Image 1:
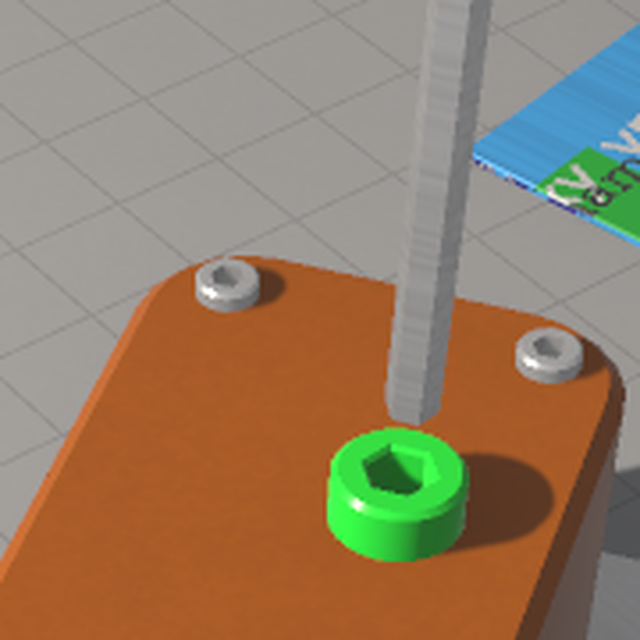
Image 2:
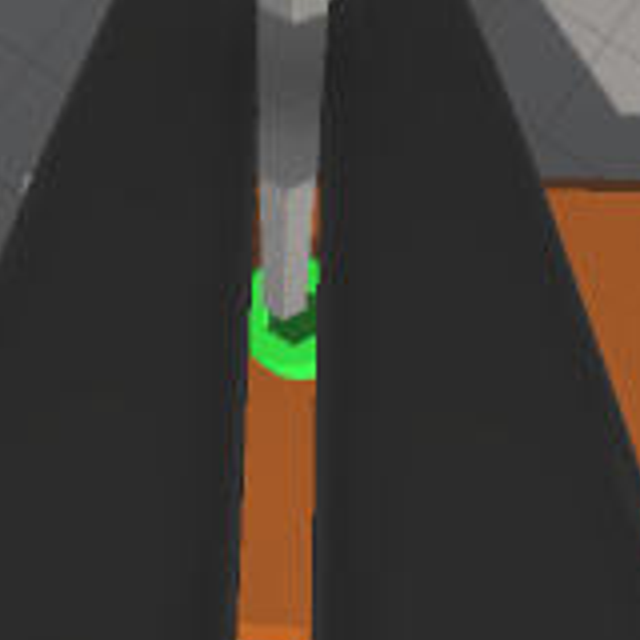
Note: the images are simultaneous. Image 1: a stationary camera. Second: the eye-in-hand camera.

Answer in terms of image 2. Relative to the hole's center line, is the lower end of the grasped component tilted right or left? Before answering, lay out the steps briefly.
Lower end at (284, 296)
50 mm back along its center line: (290, 97)
If it were straight, that would be at (159, 132)
The difference has a component of 130.3 px right
At about 20.64 px/mm, that's 130.3 / 20.64 = 6.3 mm
Its top leans asin(6.3 / 50) = 7° that way, so its lower end points left
=> Left
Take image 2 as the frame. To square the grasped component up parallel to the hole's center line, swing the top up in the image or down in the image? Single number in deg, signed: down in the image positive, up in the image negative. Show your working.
Lower end at (284, 296)
50 mm back along its center line: (290, 97)
If it were straight, that would be at (159, 132)
The difference has a component of 30.8 px up in the image
At about 20.46 px/mm, that's 30.8 / 20.46 = 1.5 mm
Its top leans asin(1.5 / 50) = 2° that way, so its lower end points down in the image
=> 2
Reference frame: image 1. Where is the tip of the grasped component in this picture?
(411, 407)
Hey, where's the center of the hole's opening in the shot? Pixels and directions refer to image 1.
(400, 469)
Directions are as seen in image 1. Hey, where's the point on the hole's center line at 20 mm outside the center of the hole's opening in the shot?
(427, 201)
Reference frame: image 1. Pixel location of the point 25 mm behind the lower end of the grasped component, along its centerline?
(449, 91)
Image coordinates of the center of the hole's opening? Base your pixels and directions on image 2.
(293, 311)
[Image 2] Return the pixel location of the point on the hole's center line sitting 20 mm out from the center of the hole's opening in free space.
(256, 262)
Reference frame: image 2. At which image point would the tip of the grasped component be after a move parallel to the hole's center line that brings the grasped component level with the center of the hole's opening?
(292, 307)
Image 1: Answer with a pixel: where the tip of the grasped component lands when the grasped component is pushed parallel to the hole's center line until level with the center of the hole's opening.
(405, 469)
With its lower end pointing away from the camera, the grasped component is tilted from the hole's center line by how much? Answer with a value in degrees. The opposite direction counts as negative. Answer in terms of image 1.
7
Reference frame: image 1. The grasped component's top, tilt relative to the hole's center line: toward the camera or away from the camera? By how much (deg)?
Toward, 7°
